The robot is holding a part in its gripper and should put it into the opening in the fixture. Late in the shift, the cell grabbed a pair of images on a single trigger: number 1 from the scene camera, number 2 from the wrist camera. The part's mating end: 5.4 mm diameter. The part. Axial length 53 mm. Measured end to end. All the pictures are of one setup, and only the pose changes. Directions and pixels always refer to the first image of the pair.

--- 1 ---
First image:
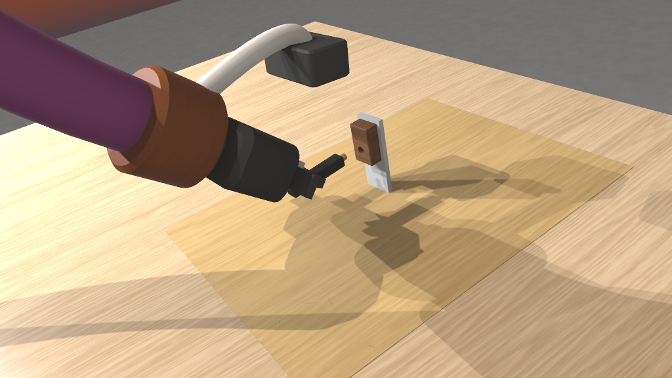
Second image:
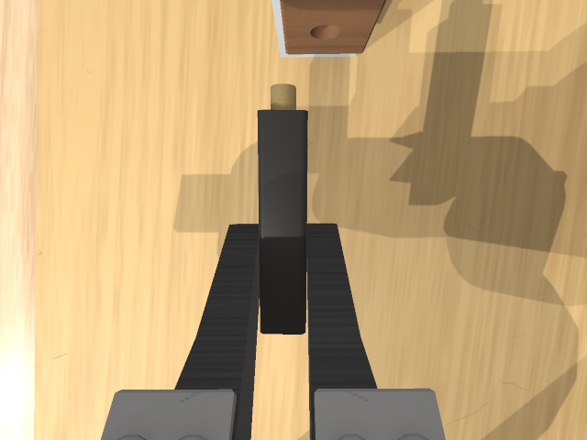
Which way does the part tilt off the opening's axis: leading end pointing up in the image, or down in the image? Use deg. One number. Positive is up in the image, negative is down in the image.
2.0

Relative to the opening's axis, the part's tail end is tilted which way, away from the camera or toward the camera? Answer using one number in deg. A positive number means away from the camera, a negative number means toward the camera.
2.5

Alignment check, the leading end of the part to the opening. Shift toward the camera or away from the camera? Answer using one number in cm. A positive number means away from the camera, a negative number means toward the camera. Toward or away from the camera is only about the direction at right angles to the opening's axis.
-0.89
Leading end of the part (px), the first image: [344, 156]

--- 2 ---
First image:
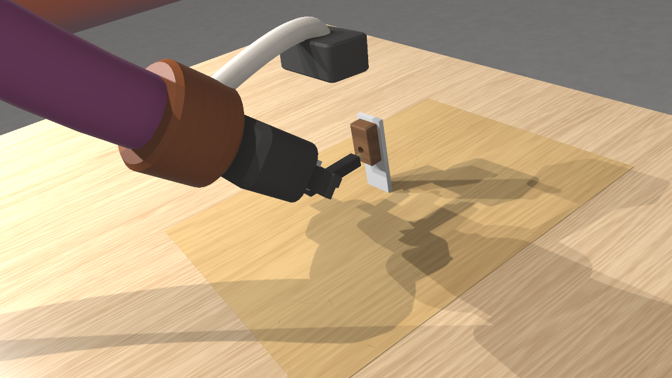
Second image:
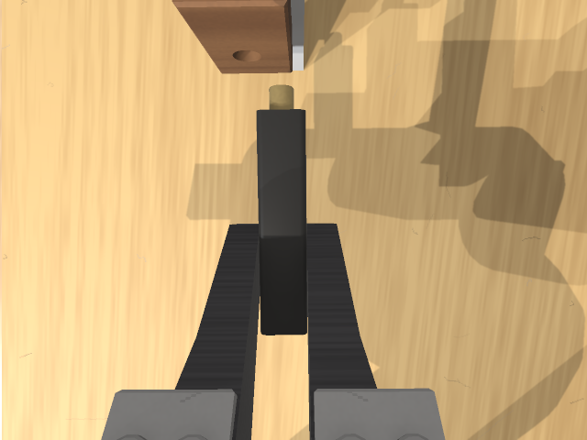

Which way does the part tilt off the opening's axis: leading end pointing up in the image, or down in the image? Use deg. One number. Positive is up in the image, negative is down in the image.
0.0

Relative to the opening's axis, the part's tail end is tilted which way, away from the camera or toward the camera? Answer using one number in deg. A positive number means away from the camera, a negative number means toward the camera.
0.0

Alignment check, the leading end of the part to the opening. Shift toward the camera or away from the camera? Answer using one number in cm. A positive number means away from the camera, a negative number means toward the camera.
0.62
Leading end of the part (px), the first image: [360, 156]

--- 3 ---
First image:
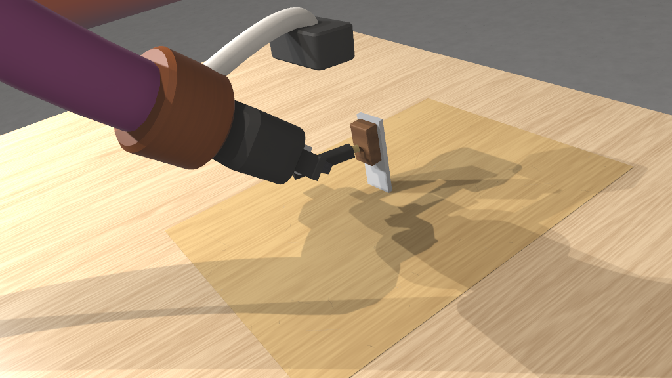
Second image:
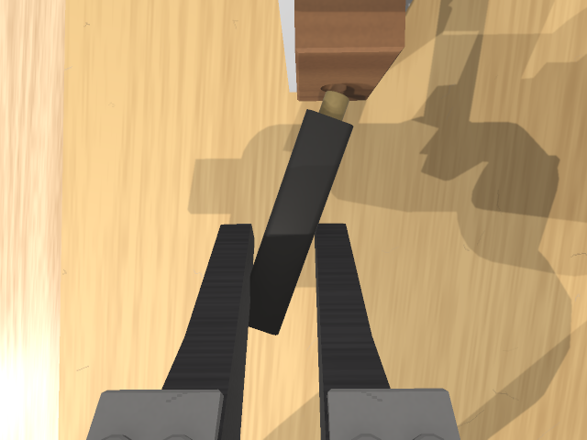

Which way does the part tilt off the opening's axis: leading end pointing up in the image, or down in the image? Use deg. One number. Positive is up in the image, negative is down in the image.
-10.0

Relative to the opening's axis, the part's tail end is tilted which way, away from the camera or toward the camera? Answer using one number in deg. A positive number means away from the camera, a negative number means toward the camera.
17.4

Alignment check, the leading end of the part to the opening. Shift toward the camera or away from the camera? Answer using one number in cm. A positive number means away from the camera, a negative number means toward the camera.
0.23
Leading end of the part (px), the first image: [358, 147]
